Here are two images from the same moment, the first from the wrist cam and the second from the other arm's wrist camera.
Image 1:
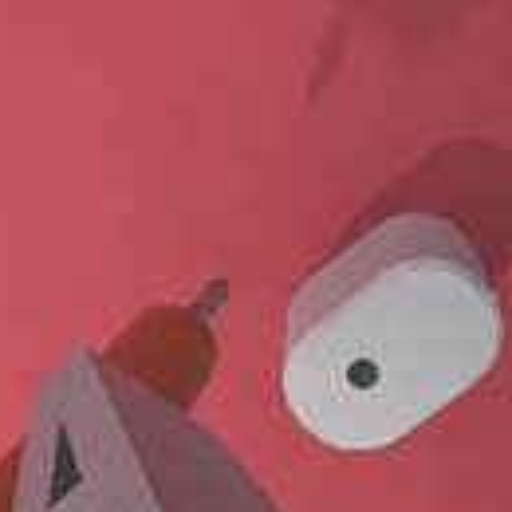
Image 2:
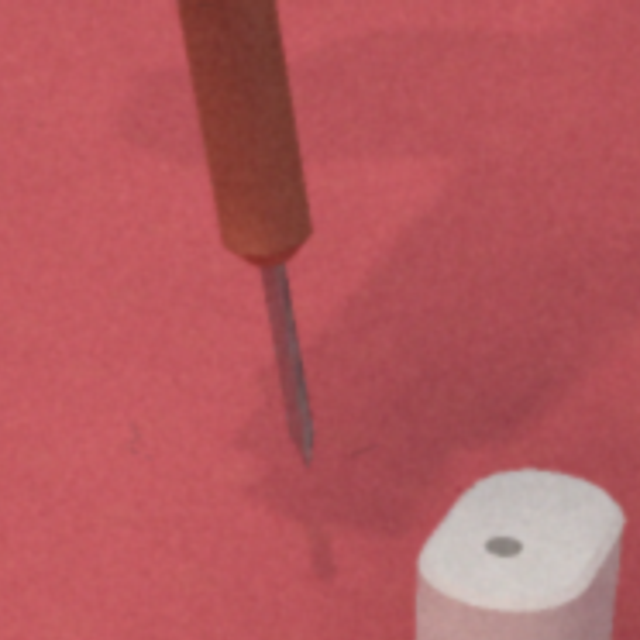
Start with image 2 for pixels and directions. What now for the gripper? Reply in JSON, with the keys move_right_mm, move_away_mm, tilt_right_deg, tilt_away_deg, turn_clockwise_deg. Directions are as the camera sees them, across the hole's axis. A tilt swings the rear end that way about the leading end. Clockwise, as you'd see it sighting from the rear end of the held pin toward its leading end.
{"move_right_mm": 18.0, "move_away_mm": -4.0, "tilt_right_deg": 9, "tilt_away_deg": -1, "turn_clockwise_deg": 0}
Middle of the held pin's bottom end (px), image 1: (225, 280)
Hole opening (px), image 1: (363, 374)
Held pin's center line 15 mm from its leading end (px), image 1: (190, 325)
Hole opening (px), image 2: (503, 546)
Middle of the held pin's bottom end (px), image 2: (307, 467)
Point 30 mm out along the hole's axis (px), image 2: (525, 231)
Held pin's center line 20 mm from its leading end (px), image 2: (271, 257)
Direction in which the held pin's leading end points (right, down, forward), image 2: [0.11, 0.79, 0.60]
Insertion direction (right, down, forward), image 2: [-0.05, 0.79, 0.62]
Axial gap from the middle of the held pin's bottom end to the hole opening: 5.2 mm
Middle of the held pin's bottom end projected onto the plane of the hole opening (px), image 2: (307, 517)
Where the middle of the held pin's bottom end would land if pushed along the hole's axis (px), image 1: (229, 262)
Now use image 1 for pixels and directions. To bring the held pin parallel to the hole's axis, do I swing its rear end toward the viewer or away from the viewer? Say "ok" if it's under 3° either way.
Away
